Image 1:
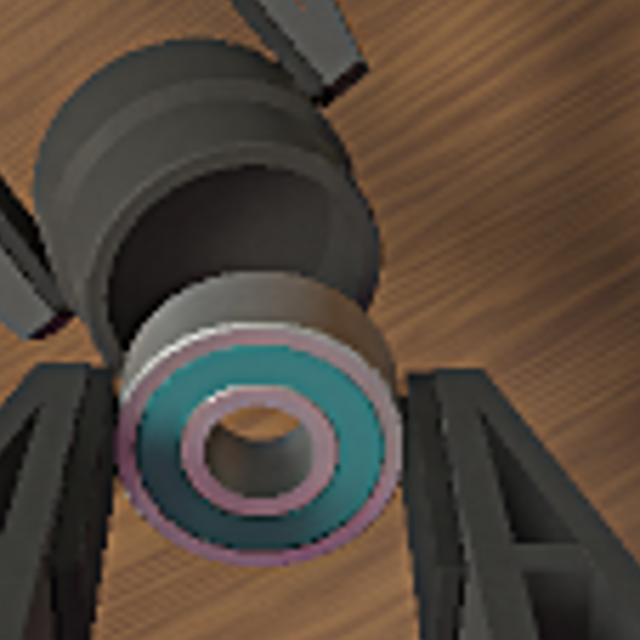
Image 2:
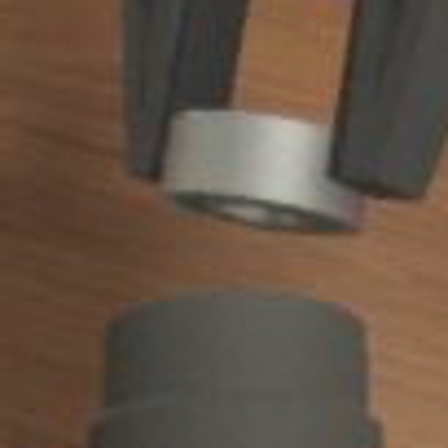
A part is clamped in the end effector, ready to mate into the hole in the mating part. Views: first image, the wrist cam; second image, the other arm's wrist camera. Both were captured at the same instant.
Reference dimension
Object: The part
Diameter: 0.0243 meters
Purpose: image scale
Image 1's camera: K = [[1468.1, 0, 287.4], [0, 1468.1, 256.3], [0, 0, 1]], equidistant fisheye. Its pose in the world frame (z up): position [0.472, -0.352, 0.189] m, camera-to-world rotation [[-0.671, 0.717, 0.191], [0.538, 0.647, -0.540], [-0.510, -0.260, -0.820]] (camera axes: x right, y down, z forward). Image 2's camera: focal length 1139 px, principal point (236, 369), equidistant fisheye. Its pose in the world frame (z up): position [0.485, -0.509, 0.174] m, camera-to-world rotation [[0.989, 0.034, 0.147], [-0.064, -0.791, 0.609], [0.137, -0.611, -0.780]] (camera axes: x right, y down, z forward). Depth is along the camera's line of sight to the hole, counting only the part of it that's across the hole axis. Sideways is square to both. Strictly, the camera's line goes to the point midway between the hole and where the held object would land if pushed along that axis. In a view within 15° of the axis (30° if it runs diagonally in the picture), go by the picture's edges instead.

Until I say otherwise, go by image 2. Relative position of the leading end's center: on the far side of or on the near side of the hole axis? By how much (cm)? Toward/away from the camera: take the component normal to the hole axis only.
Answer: far side, 0.09 cm
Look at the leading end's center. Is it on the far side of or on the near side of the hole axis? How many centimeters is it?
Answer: far side, 0.09 cm
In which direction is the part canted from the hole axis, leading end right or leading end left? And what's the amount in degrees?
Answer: left, 10.3 degrees
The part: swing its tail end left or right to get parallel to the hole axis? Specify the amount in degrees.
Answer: left, 10.3 degrees
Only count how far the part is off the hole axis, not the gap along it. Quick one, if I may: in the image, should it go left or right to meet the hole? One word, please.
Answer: left
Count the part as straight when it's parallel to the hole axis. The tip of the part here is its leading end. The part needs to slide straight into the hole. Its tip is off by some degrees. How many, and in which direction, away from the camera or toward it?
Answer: 14.0 degrees, away from the camera.
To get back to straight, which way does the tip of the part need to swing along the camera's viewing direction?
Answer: Toward the camera
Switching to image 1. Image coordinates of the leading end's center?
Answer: (260, 395)
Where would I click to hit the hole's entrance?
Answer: (236, 284)
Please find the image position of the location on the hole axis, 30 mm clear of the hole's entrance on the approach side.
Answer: (338, 478)
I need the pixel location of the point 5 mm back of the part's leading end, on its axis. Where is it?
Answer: (259, 425)
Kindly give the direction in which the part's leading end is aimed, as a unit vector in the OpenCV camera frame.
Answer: [-0.01, -0.44, 0.90]
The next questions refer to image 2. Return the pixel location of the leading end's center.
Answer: (260, 215)
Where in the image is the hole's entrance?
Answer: (235, 331)
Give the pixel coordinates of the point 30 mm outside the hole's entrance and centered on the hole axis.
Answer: (234, 92)
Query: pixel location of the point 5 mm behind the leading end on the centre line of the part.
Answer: (267, 173)
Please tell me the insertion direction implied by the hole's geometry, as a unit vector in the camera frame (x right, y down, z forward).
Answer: [0.00, 0.97, -0.25]
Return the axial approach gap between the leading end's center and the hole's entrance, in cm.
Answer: 1.43 cm
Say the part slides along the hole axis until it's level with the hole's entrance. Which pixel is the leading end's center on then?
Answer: (261, 333)
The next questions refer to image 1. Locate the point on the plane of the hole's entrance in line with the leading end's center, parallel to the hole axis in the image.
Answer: (218, 309)
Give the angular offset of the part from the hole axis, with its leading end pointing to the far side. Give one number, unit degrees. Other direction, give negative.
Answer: 10.9
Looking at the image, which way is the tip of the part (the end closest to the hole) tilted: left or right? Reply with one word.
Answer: right
